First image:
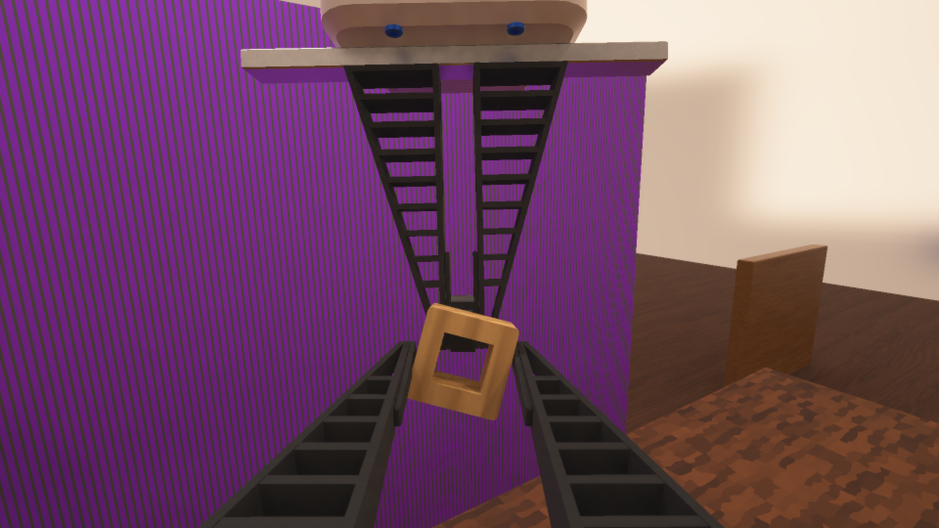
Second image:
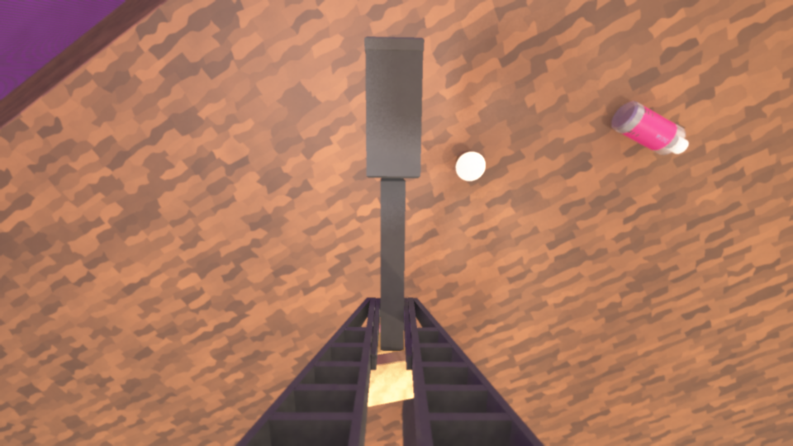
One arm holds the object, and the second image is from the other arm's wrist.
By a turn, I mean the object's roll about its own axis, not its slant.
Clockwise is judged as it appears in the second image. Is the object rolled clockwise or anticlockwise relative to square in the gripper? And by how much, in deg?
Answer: anticlockwise, 14 degrees

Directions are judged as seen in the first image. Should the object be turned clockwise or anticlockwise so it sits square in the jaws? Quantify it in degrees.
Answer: anticlockwise, 14 degrees

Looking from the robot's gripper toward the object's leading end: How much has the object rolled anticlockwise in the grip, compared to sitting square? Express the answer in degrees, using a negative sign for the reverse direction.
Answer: -14
